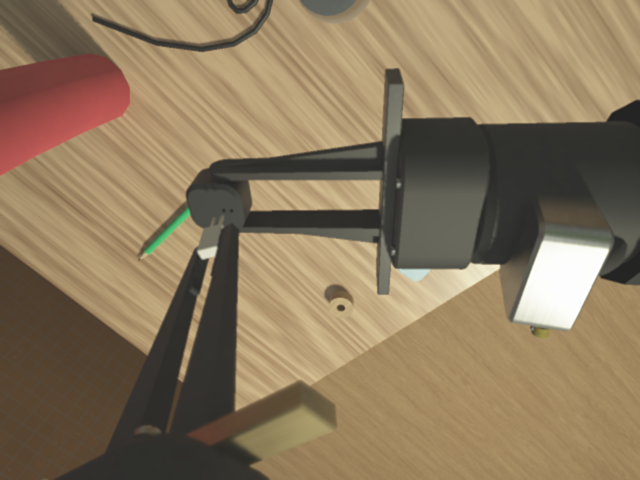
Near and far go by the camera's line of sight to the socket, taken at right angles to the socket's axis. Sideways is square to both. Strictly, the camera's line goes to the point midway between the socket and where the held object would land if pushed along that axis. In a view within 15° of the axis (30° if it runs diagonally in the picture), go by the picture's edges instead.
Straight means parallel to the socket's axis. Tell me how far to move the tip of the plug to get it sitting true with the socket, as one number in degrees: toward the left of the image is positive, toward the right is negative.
-7.9°
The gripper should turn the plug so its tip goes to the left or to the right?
So the tip goes to the right.
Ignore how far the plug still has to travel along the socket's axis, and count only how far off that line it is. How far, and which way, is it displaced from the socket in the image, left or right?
2.0 mm left
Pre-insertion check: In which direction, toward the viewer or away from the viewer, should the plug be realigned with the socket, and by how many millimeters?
Away from the viewer, 2.8 mm
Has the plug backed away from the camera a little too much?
No
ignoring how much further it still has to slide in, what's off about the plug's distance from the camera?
it's too close
